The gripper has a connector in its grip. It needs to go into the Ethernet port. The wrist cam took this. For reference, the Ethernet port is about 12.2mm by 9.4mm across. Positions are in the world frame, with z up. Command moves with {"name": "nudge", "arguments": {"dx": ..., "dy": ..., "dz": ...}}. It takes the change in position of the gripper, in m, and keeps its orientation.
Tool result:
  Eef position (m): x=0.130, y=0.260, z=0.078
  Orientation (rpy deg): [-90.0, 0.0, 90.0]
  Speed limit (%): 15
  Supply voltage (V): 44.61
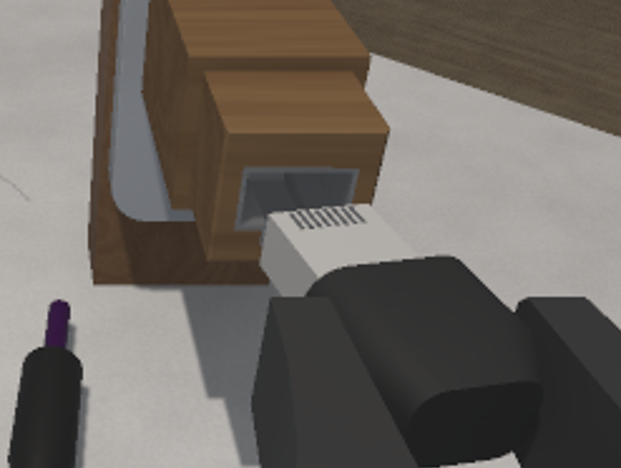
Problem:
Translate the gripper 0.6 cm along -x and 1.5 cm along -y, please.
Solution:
{"name": "nudge", "arguments": {"dx": -0.006, "dy": -0.015, "dz": 0.000}}

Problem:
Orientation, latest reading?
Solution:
[-90.0, 0.0, 90.0]
